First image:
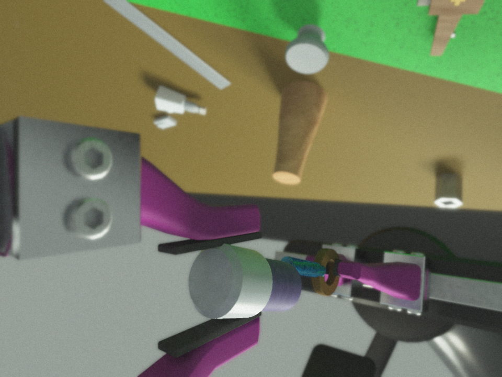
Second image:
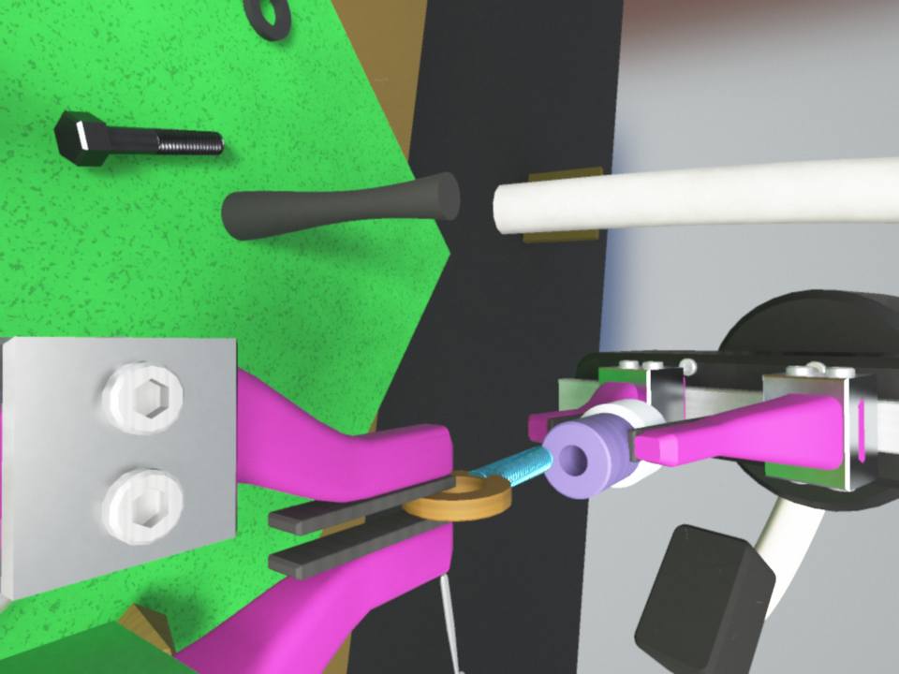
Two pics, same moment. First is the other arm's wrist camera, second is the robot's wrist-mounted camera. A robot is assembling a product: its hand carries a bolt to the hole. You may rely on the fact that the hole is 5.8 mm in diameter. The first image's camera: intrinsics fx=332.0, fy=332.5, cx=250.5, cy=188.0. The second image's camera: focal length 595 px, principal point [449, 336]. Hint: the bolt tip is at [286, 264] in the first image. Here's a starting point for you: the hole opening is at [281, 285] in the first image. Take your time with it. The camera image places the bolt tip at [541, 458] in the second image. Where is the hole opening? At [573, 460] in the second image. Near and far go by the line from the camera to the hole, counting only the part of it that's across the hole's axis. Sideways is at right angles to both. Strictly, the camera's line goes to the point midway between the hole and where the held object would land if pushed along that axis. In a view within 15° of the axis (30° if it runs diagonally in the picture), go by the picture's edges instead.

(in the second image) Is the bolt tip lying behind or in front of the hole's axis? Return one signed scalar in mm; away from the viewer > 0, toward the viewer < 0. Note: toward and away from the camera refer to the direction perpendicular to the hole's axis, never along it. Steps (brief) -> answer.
The second image: leading end at [541, 458], hole at [573, 460]
The first image: leading end at [286, 264], hole at [281, 285]
Let g be the gap along the axis, d the offset away from the second image's camera, and s the offset downward in the second image
s ≈ -2.3 mm
In the second image it looks 5.3 mm out along the axis: 0.47 g + 0.88 d + 0.02 s = 5.3
In the first image it looks -6.3 mm across the axis (down is positive): -0.86 d + 0.5 s = -6.3
Solving: g = 0.2 mm, d = 6.0 mm
So: 6.0
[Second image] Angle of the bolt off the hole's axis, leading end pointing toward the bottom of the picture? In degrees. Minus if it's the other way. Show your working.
Leading end at [541, 458]
30 mm back along its center line: [445, 498]
If it were straight, that would be at [444, 493]
The difference has a component of 5.0 px toward the bottom of the picture
At about 6.86 px/mm, that's 5.0 / 6.86 = 0.7 mm
Its rear end leans asin(0.7 / 30) = 1° that way, so its leading end points toward the top of the picture
So: -1
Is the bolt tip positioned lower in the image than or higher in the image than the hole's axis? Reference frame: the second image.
higher
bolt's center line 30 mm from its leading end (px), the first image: [330, 272]
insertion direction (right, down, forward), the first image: [-0.60, -0.27, -0.75]
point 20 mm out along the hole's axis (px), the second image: [516, 482]
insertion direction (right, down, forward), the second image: [0.61, -0.01, 0.79]
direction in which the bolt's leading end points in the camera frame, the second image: [0.61, -0.04, 0.79]
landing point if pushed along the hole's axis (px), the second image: [542, 458]
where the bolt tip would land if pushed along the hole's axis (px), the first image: [285, 264]
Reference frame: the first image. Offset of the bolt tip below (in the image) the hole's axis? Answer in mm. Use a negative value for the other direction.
-6.4
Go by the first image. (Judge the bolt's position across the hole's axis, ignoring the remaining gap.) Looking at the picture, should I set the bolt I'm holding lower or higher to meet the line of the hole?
lower
